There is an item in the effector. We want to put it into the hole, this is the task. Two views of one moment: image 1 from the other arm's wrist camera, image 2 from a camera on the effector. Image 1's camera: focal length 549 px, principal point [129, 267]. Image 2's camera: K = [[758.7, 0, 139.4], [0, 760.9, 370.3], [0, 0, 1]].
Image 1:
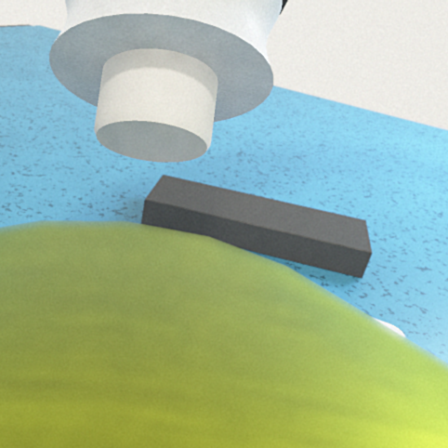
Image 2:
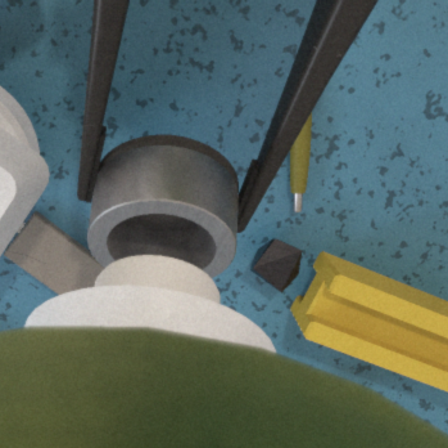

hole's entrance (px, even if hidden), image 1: [121, 266]
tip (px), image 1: [151, 143]
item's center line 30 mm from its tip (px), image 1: [165, 34]
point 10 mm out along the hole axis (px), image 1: [125, 232]
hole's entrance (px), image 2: [161, 247]
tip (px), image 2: [157, 289]
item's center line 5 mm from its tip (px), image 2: [155, 307]
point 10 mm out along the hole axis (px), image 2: [158, 277]
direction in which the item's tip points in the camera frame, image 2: [0.12, -0.89, 0.43]
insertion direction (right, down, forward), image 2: [0.09, -0.90, 0.43]
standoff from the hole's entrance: 29 mm
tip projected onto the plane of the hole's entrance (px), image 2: [166, 191]
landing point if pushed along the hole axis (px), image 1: [140, 256]

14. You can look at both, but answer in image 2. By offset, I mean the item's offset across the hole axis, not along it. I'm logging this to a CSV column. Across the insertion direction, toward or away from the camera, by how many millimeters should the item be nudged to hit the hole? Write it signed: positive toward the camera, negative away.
-25

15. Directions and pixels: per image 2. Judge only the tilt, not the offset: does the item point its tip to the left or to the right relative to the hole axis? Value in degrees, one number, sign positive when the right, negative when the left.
2

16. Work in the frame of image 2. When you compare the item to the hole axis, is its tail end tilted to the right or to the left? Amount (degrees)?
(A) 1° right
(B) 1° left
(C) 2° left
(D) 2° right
C

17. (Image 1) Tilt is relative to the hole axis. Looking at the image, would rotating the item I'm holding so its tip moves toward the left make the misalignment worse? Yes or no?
Yes

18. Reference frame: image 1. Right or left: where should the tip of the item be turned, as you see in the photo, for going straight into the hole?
right
